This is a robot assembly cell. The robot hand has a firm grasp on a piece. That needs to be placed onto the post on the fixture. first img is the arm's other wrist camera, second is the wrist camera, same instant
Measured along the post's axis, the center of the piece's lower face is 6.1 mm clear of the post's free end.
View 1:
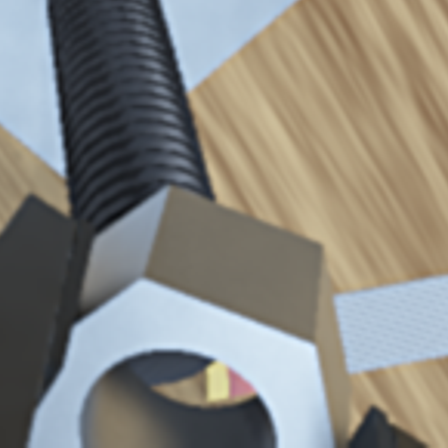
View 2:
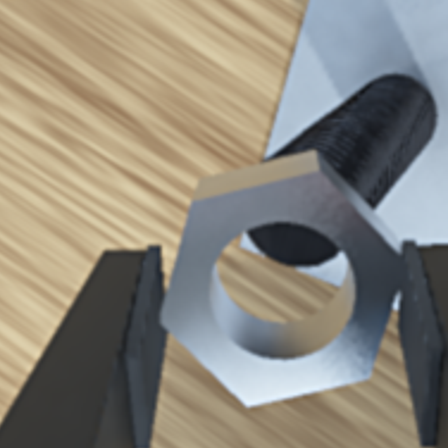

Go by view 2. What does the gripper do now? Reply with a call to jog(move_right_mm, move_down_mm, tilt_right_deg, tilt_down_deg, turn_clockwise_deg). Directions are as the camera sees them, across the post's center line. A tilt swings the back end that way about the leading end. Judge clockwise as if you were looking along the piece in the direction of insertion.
jog(0.0, -5.9, -19, 5, 0)
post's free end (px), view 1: (165, 325)
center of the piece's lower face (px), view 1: (201, 326)
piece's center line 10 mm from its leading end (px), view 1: (188, 389)
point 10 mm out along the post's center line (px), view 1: (178, 392)
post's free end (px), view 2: (293, 214)
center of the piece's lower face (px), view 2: (281, 260)
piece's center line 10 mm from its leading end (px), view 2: (281, 278)
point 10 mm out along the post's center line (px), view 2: (273, 233)
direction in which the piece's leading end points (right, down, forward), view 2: [0.01, -0.30, 0.95]
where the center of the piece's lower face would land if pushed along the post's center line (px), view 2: (293, 248)
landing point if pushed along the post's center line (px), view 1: (192, 288)
